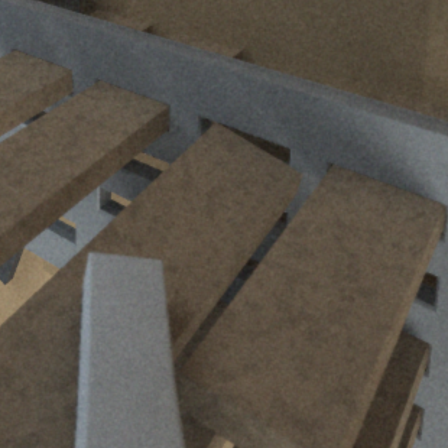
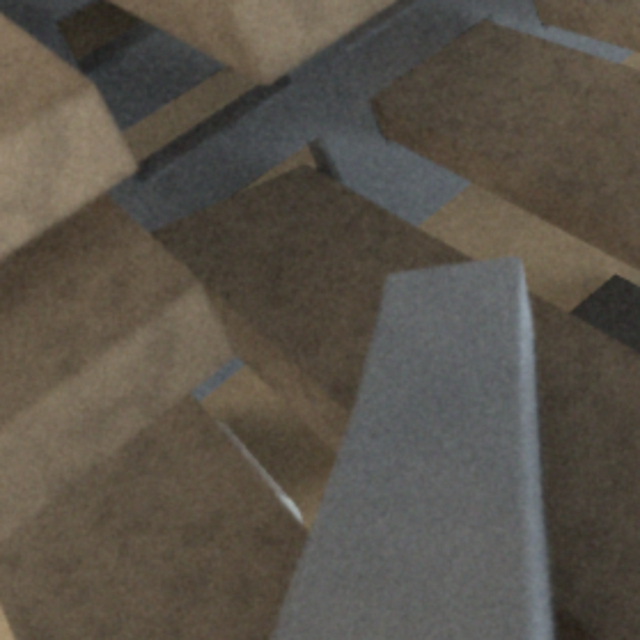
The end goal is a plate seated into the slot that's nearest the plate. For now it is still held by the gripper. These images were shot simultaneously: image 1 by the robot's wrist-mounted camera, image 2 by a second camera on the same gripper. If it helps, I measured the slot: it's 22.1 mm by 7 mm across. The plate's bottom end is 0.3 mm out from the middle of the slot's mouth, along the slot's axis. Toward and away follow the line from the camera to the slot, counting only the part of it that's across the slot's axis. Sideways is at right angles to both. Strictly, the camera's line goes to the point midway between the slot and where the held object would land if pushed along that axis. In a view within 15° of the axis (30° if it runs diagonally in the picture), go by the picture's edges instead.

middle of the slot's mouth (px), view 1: (242, 147)
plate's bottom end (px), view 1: (254, 157)
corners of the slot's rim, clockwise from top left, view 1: (200, 118), (289, 150), (287, 179), (199, 144)
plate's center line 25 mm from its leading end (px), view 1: (197, 222)
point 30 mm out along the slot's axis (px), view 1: (170, 219)
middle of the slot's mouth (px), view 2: (259, 209)
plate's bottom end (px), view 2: (235, 219)
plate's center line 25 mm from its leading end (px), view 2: (330, 289)
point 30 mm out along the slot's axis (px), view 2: (383, 302)
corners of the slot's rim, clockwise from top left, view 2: (172, 242), (319, 138), (337, 179), (195, 285)
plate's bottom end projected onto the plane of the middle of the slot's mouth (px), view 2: (234, 218)
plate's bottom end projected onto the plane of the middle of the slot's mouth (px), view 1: (255, 157)
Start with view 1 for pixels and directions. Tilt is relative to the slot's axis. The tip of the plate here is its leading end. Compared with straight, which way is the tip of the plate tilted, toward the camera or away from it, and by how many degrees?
Toward the camera, 2°
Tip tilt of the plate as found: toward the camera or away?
As found, the tip is tilted 2° toward the camera.
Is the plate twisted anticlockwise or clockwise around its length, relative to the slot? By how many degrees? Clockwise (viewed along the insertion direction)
13° clockwise
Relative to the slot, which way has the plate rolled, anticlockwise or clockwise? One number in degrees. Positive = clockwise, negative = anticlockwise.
13
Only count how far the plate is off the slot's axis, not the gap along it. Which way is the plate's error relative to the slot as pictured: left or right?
Right
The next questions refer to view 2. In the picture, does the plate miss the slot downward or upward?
It misses downward in the picture.
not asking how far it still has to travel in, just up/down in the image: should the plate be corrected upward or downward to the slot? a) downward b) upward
b
